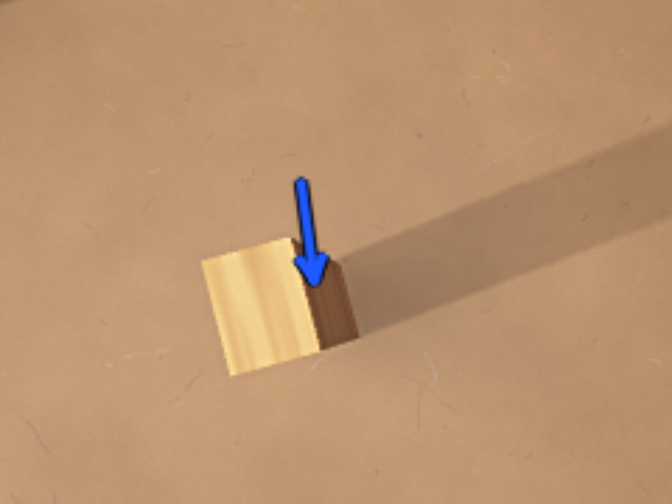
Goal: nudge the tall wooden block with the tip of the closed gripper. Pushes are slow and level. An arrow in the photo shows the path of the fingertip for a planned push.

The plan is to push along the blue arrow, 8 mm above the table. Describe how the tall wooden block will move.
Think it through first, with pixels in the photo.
The push goes from [301, 182] to [314, 280].
In the photo, it goes mostly down.
The center of mass is at [297, 307]. Projected to the push's height, it's at [318, 308].
The push's line passes through the center of mass.
Pushing down, through the center of mass, slides it with almost no turn.
Answer: It slides along with almost no turn.
